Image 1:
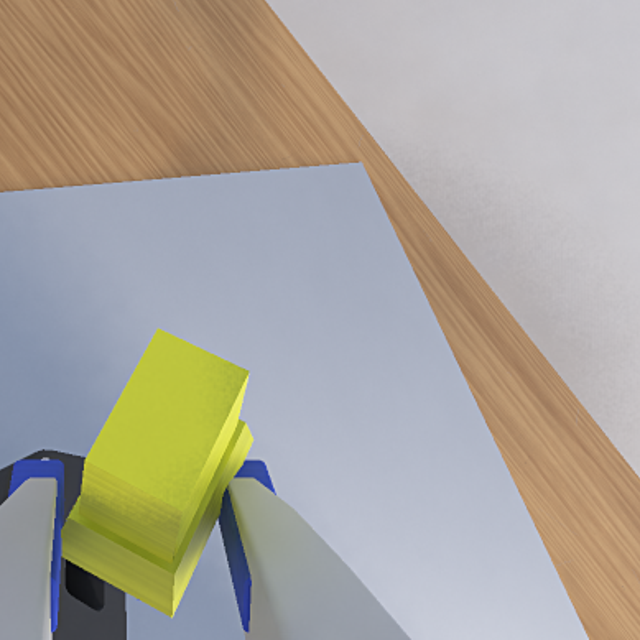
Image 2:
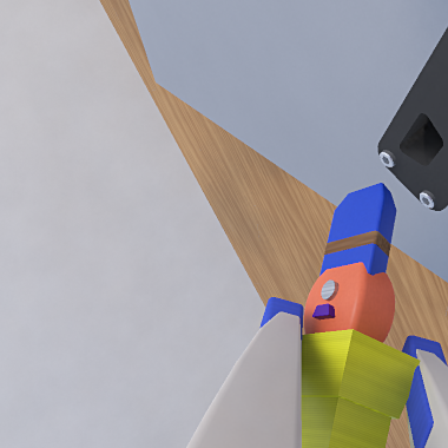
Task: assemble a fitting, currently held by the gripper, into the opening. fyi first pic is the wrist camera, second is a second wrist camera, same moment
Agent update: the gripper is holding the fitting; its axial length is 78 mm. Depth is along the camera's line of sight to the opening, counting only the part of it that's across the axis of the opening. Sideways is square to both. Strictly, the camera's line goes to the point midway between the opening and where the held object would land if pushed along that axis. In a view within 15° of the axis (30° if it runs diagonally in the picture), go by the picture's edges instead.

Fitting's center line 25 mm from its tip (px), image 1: [150, 520]
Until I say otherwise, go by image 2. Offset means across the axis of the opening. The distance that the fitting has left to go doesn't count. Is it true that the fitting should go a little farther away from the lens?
Yes
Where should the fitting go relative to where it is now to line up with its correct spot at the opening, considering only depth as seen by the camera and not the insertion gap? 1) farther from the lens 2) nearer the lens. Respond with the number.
1
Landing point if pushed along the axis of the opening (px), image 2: [432, 142]
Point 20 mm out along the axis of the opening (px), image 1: [137, 542]
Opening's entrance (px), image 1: [85, 559]
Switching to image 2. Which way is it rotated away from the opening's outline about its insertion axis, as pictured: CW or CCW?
CW
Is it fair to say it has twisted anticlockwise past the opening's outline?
No
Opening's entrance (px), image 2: [422, 142]
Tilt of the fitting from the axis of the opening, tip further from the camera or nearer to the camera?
Further
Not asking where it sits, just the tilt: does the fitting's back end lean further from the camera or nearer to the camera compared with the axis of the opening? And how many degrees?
Nearer, 4.3°
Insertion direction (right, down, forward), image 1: [-0.56, 0.43, 0.71]
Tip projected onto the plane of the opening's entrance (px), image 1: [76, 573]
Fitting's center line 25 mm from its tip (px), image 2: [354, 282]
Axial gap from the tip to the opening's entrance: 25.2 mm
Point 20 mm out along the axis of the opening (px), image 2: [375, 181]
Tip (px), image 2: [371, 193]
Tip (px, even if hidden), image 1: [144, 553]
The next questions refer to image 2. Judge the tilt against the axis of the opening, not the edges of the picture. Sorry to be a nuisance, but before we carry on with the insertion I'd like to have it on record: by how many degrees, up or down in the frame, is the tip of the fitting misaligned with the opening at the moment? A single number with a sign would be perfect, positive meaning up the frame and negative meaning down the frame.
+34.0°
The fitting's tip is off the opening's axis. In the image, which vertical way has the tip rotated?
Up
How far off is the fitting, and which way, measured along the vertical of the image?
1.8 mm toward the bottom
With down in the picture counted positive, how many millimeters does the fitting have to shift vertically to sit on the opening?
-1.8 mm
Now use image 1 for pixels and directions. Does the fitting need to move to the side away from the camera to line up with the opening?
Yes
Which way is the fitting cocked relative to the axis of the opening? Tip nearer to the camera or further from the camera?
Further
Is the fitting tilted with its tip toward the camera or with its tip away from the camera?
It's tilted 32.2° with its tip away from the camera.
